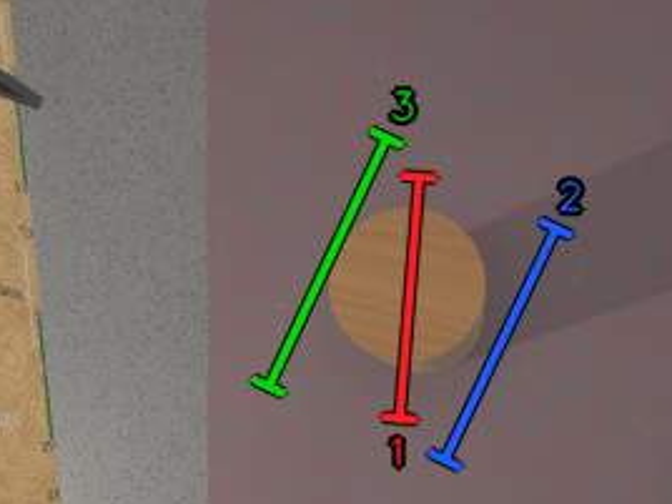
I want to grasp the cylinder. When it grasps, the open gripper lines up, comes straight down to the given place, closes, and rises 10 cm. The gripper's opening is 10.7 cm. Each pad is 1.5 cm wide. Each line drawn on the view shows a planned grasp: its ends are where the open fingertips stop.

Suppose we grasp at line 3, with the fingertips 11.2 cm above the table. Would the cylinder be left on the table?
Yes
